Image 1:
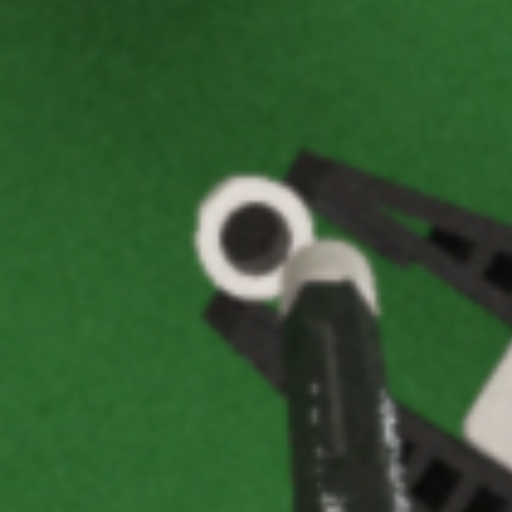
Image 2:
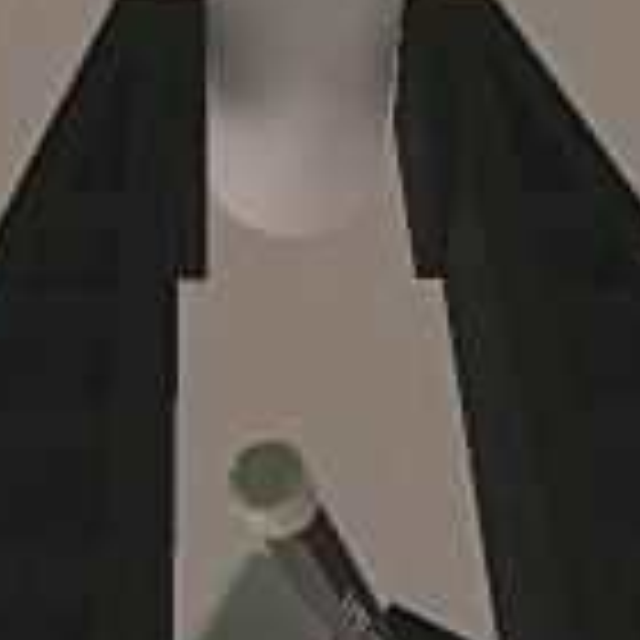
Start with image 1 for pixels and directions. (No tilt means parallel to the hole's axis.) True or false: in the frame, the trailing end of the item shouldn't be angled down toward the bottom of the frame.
True
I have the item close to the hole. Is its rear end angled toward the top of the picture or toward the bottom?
Bottom
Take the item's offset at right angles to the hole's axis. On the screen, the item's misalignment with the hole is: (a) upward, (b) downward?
(b) downward
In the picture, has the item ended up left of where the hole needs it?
No
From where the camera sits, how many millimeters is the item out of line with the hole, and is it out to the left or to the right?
5 mm, to the right
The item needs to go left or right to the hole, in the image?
Left
